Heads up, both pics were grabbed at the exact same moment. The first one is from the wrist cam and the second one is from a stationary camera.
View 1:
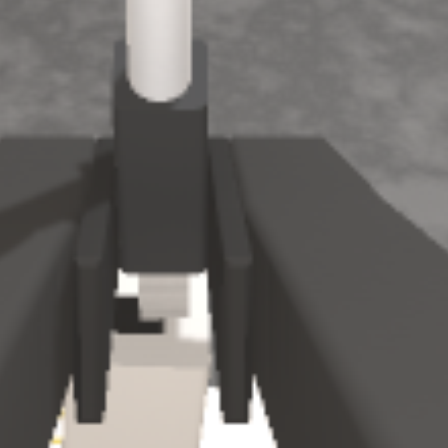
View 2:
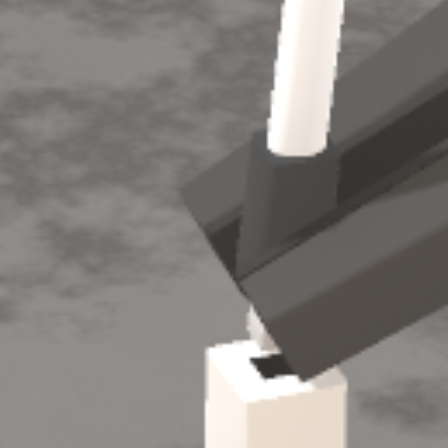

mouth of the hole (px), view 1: (138, 314)
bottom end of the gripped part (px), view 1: (165, 300)
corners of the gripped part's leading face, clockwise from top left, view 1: (140, 282), (189, 282), (190, 319), (140, 319)
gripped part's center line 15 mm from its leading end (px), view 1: (162, 171)
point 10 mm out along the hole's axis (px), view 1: (145, 227)
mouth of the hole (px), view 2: (276, 365)
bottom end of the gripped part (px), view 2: (271, 339)
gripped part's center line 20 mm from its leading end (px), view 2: (291, 183)
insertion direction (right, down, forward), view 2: [0.02, 0.91, 0.41]
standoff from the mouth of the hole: 2.1 mm
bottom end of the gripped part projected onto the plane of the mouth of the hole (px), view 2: (271, 355)
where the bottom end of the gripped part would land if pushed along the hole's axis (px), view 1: (163, 318)
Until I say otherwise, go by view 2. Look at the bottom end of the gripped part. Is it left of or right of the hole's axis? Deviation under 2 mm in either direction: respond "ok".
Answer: ok
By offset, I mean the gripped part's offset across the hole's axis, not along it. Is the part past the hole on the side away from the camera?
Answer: Yes
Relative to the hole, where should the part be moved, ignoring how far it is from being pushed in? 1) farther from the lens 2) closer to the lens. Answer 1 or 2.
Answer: 2
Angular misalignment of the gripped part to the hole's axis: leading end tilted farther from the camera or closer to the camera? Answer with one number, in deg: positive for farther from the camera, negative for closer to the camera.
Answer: 3
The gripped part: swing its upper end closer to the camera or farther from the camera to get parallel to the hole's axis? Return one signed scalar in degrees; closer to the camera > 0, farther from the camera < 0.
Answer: -3
